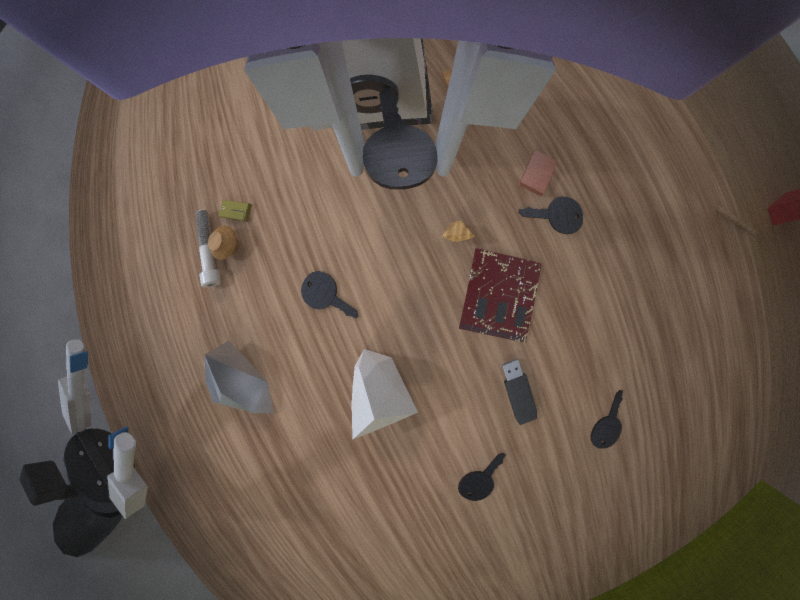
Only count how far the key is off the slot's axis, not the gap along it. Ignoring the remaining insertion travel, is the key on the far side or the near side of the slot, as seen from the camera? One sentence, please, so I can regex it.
It is on the near side.
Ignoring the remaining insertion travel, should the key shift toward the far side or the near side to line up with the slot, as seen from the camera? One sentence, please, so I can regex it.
It should shift toward the far side.
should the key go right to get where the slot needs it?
no
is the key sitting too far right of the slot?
yes
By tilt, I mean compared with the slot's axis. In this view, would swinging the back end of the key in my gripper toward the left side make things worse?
No
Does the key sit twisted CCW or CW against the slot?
It sits twisted 9° CW.
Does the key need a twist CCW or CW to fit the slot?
It needs a 9° twist CCW.
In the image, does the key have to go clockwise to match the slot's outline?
No.
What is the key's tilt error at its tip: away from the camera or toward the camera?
The tip is off by 7° away from the camera.
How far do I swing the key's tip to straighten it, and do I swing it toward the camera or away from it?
7°, toward the camera
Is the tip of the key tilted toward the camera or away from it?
away
